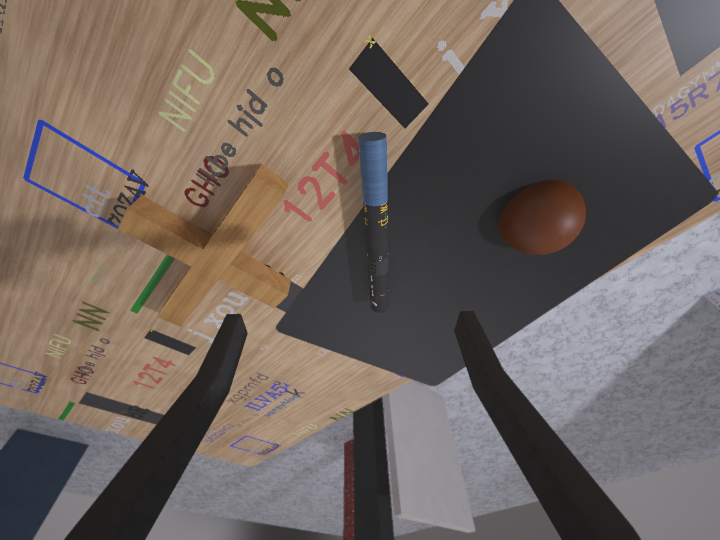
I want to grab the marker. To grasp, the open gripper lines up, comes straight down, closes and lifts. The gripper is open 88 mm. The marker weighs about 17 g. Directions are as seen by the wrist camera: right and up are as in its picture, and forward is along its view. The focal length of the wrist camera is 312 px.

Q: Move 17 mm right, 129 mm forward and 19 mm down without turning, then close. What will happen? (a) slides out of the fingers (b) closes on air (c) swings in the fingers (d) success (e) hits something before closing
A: b

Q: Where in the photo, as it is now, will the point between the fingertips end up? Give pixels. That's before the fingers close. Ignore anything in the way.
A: [376, 319]

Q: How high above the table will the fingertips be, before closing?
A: 21 mm

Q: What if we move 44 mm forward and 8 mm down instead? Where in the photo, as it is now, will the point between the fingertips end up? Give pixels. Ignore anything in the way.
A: [354, 324]

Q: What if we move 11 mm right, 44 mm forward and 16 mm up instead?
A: [373, 280]

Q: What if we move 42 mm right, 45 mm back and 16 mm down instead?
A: [500, 409]

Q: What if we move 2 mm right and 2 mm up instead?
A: [356, 317]
